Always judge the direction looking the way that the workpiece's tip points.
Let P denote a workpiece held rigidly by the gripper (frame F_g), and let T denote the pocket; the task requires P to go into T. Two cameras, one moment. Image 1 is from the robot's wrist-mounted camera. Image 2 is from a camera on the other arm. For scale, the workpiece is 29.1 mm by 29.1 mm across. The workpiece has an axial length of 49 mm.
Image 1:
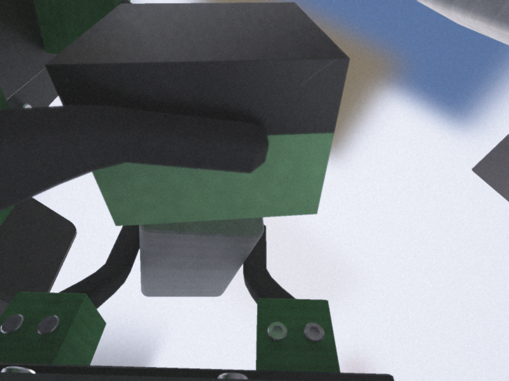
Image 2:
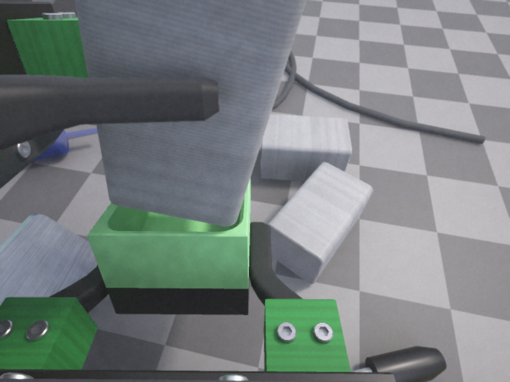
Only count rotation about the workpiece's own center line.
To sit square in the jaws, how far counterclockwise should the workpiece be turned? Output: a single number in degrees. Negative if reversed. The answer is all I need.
6.5
